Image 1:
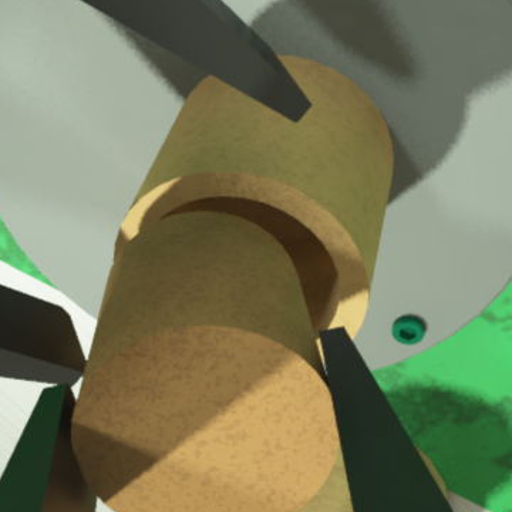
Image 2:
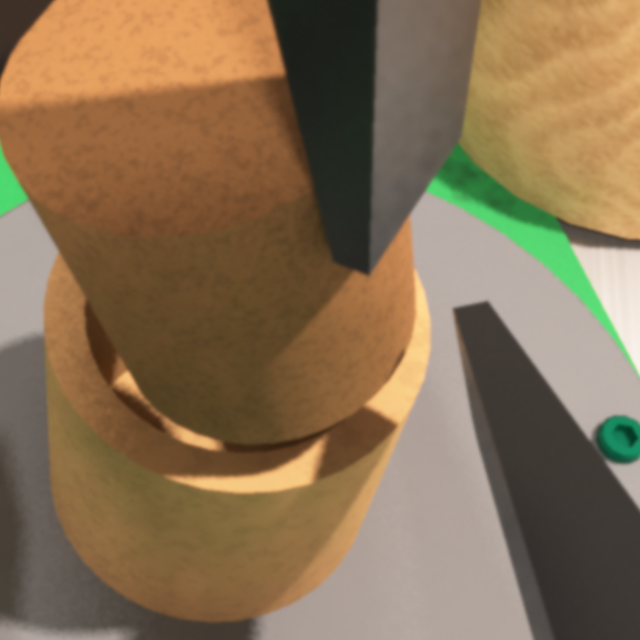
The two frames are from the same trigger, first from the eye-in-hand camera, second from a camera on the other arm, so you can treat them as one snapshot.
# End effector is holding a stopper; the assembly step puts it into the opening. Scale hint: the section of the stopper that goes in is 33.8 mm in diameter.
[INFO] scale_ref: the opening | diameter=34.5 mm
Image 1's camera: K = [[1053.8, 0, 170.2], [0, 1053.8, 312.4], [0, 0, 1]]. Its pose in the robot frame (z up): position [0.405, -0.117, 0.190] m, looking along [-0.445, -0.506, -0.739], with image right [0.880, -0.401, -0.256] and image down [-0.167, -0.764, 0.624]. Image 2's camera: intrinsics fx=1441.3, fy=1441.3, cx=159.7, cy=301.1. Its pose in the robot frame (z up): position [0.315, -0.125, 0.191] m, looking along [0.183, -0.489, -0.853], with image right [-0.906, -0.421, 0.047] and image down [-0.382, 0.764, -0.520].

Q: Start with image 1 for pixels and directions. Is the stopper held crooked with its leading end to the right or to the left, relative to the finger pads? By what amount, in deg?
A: 0°
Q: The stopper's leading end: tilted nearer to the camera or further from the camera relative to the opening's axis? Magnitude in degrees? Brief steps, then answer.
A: Leading end at (202, 299)
30 mm back along its center line: (204, 407)
If it were straight, that would be at (153, 428)
The difference has a component of 30.7 px nearer to the camera
At about 4.8 px/mm, that's 30.7 / 4.8 = 6.4 mm
Its rear end leans asin(6.4 / 30) = 12° that way, so its leading end points further from the camera
=> Further, 12°
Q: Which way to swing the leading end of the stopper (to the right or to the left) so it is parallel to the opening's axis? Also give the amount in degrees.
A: Right, 11°
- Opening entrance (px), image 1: (237, 283)
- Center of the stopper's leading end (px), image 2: (266, 313)
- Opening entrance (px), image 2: (237, 313)
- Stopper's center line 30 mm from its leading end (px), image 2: (209, 128)
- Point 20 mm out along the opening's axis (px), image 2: (255, 212)
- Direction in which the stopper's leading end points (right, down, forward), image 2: [0.23, 0.57, 0.79]
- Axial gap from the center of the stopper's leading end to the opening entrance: 6.5 mm
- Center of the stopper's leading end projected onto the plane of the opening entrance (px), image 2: (259, 343)
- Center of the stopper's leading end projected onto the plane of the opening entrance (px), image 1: (211, 275)
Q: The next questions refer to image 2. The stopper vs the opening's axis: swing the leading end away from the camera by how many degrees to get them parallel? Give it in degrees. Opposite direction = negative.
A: 1
